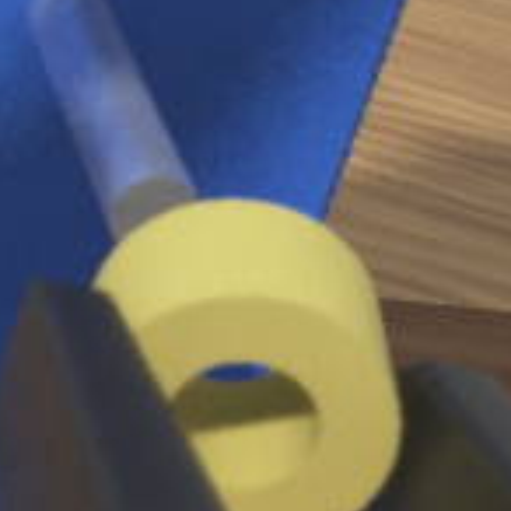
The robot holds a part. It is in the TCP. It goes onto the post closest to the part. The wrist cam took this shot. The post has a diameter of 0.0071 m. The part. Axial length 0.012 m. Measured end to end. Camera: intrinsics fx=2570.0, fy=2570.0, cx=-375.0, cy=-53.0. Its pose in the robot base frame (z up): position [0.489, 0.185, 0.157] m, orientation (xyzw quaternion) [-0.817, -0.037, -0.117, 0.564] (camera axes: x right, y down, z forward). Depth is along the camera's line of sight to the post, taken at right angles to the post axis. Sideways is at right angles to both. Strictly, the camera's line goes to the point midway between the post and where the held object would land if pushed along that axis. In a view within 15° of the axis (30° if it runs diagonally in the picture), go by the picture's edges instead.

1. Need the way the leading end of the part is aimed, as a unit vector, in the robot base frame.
[0.21, 0.97, 0.11]
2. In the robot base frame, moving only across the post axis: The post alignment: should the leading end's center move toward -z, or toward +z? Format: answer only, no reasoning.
-z
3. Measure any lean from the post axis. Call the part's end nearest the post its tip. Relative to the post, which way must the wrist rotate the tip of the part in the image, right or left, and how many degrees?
Left, 10 degrees
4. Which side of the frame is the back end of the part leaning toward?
Left
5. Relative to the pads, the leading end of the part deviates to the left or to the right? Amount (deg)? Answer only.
8° right
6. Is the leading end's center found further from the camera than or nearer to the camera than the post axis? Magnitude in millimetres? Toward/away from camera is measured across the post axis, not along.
2.6 mm nearer
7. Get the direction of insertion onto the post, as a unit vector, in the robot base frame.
[0.07, 1.00, 0.00]
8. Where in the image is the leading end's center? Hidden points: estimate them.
[231, 322]
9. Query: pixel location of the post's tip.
[156, 219]
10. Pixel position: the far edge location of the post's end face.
[173, 257]
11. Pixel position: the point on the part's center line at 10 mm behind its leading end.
[240, 406]
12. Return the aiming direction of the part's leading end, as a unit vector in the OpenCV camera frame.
[0.16, -0.41, 0.90]
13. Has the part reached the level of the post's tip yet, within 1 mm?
no
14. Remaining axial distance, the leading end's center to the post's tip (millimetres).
21.9 mm
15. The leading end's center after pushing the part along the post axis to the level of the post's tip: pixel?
[167, 181]
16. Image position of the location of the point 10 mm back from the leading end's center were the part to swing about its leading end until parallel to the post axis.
[266, 398]
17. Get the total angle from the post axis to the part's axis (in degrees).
10
